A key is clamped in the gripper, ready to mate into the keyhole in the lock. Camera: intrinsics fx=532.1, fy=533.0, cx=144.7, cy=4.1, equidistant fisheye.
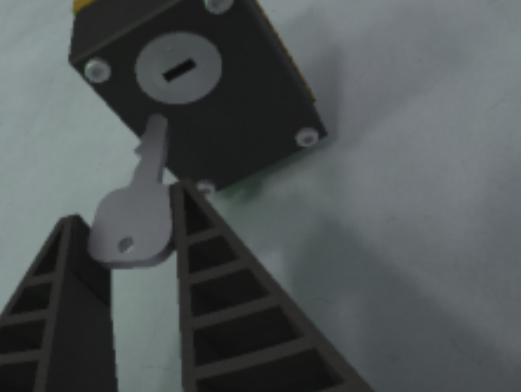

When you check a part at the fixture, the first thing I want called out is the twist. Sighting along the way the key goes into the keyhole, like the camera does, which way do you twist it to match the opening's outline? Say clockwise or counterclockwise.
counterclockwise

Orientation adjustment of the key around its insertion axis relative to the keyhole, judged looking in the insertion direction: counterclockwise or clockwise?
counterclockwise

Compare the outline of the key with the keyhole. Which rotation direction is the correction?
Counterclockwise

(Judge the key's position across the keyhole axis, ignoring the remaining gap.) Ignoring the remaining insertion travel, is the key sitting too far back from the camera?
Yes.

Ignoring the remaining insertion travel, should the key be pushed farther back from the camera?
No.

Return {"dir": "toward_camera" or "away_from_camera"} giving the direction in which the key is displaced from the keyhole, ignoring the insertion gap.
{"dir": "away_from_camera"}

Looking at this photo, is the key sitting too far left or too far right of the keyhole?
It's sitting too far left.

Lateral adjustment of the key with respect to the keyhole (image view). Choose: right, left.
Right

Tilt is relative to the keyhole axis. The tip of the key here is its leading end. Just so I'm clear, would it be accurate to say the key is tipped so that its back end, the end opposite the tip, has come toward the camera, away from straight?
No

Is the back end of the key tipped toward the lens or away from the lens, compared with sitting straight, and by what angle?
Away from the lens, 6°

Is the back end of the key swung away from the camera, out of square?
Yes

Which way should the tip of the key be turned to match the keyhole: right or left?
Left

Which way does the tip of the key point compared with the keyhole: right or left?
Right

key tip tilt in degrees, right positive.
13
